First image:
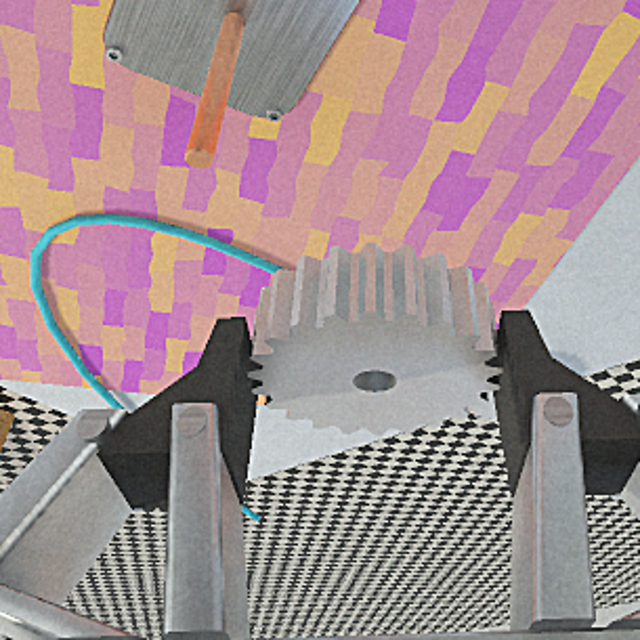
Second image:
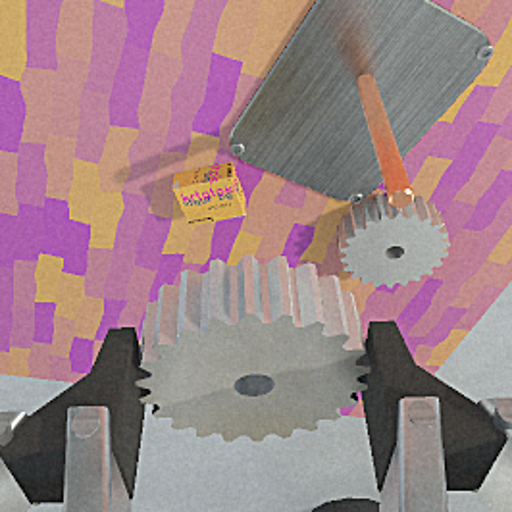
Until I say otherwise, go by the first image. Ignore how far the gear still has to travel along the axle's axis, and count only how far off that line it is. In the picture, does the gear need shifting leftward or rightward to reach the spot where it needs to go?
It needs shifting leftward.
